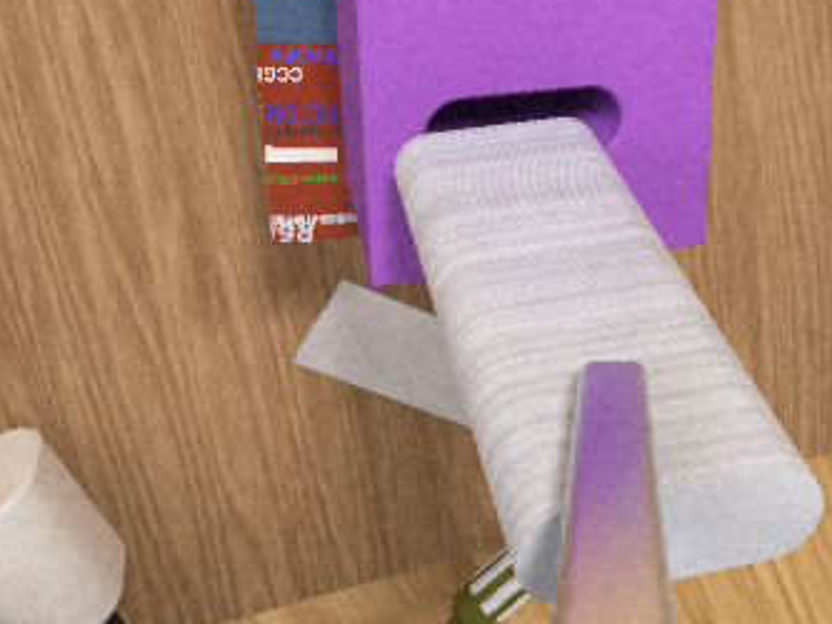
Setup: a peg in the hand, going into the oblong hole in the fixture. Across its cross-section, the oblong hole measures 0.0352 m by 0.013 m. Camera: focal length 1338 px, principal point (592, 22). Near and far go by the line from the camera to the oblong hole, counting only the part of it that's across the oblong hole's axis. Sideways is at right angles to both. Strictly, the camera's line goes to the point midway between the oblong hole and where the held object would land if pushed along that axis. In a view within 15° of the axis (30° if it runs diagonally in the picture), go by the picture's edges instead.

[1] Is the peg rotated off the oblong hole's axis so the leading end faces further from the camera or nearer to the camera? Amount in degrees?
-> 0°

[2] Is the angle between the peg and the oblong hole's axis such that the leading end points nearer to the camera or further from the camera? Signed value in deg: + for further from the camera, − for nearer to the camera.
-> 0

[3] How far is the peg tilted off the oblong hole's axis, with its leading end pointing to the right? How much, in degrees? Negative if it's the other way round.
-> 0

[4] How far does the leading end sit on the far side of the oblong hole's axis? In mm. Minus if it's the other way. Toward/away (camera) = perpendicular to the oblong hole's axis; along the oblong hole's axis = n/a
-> -3.0

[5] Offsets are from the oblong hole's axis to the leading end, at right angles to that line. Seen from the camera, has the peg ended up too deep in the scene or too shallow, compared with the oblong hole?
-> Too shallow

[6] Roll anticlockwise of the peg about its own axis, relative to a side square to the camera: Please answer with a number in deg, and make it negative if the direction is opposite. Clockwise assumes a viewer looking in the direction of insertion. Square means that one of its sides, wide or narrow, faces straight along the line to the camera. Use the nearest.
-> -21

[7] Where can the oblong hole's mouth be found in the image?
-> (526, 129)

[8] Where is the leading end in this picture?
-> (496, 158)

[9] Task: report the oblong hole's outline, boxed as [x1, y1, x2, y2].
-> [427, 89, 621, 169]

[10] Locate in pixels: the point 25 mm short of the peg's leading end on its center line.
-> (530, 230)

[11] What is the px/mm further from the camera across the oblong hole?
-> 5.0

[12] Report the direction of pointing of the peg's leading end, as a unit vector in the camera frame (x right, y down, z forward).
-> [-0.27, -0.34, 0.90]

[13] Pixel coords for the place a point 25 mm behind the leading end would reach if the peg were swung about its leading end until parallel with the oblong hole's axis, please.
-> (529, 229)

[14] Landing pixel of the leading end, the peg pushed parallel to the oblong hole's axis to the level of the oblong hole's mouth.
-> (485, 133)
